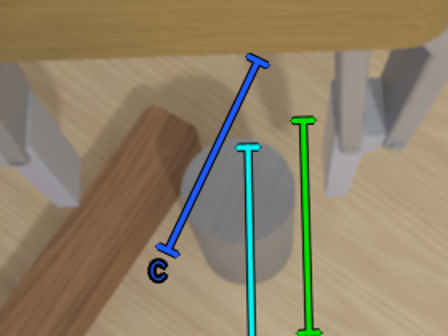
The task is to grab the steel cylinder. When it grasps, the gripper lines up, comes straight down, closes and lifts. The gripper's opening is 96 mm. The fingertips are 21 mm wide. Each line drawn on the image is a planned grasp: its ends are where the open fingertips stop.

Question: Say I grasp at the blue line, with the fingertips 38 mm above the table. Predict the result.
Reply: It slips out as the fingers close.
